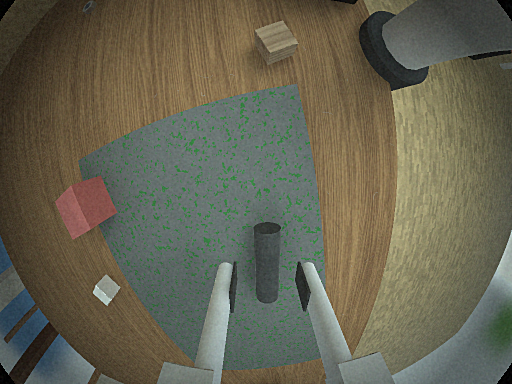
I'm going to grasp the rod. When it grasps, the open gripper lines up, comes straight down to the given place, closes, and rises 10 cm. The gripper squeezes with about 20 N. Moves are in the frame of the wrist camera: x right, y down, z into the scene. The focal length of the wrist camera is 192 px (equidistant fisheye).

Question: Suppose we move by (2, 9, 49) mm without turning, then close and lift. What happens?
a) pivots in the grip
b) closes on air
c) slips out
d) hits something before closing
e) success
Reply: e

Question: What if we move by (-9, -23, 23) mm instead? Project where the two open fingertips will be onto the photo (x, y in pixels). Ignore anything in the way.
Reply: (227, 233) and (280, 234)
